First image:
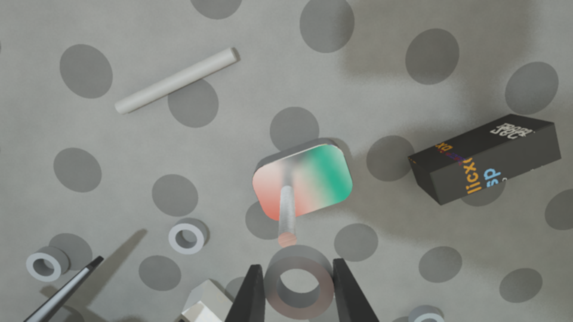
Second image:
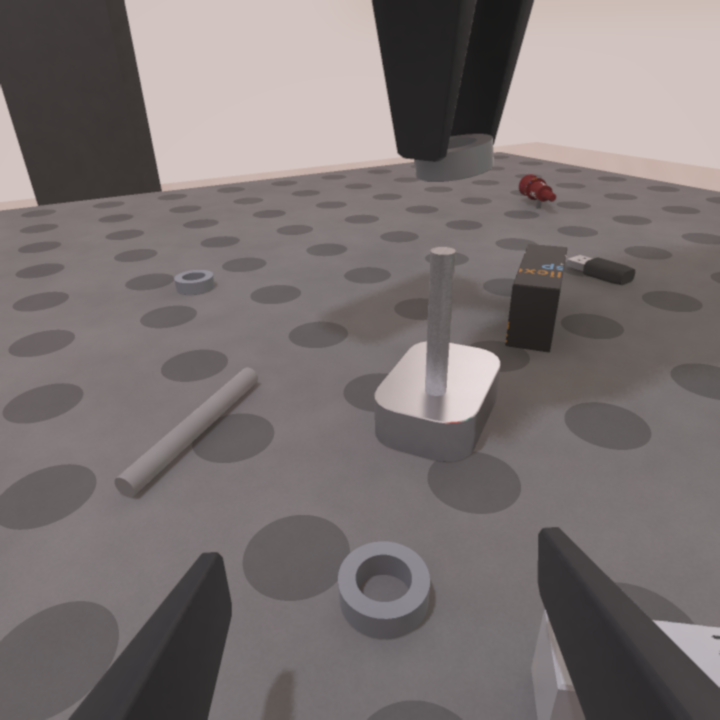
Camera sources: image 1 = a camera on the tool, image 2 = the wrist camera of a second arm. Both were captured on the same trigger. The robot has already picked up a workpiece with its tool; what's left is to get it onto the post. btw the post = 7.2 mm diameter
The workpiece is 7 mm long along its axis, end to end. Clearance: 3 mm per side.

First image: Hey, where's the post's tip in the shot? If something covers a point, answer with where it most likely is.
(287, 240)
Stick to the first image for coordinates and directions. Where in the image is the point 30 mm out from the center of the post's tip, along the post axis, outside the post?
(287, 295)
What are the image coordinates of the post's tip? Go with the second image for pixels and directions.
(443, 250)
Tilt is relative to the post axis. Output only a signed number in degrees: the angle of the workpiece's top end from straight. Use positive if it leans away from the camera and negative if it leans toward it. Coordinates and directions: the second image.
-3.0
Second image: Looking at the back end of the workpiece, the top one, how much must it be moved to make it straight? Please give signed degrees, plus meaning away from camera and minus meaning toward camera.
+3.0°
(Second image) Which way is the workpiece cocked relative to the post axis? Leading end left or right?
Right
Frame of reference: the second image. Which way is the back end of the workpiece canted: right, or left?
It's canted left.
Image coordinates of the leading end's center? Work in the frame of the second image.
(454, 171)
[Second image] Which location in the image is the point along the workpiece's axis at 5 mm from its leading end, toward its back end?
(452, 152)
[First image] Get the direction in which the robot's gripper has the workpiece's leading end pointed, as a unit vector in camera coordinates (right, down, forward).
[0.13, -0.21, 0.97]
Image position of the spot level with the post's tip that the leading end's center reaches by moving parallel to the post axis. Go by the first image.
(298, 238)
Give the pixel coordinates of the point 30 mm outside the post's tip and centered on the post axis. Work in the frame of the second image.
(449, 139)
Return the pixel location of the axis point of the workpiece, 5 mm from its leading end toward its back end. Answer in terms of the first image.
(298, 284)
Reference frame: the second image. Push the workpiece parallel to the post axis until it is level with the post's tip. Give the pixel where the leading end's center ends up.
(449, 246)
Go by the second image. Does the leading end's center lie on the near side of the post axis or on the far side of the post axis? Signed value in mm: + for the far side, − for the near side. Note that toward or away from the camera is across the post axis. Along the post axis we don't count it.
+3.8
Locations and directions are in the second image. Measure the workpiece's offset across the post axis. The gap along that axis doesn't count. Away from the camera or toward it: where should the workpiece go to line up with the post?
Toward it
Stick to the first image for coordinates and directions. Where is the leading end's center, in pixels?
(300, 274)
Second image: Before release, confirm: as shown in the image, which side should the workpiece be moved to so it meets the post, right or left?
Left
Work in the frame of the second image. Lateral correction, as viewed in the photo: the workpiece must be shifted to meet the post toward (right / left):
Left
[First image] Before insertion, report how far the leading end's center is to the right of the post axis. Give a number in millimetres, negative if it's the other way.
+4.2
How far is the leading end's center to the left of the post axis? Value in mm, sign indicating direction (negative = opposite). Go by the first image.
-4.2
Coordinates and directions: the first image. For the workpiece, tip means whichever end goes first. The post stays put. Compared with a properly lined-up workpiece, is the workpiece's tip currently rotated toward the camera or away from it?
The tip is rotated 5.2° away from the camera.
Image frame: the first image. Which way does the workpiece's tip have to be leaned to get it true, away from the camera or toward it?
Toward
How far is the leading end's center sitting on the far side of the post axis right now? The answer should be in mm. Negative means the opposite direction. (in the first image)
-0.6
